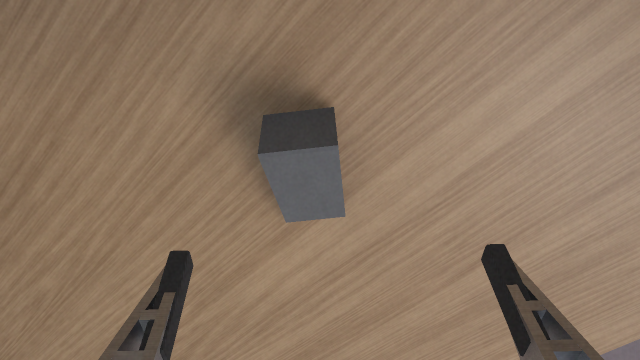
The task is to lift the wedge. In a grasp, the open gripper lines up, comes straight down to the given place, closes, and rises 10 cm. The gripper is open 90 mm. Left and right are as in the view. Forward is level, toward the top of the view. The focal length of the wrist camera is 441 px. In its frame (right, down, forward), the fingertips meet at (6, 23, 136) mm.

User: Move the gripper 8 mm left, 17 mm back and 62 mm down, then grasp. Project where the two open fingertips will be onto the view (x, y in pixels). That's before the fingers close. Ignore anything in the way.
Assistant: (208, 176) and (412, 173)

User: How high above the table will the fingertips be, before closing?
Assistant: 13 mm

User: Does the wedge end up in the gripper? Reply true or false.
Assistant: true

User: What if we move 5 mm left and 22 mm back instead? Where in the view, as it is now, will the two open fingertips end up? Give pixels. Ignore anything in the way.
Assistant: (188, 301) and (452, 295)

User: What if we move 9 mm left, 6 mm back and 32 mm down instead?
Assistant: (188, 203) and (428, 199)

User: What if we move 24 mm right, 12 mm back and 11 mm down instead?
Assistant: (274, 254) and (532, 249)
